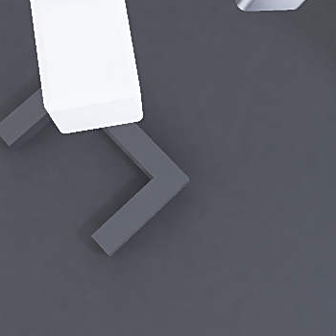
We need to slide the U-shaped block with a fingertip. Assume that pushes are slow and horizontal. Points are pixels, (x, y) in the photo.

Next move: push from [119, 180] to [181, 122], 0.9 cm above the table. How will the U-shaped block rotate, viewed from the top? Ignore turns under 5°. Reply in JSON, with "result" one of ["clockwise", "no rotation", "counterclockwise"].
{"result": "counterclockwise"}
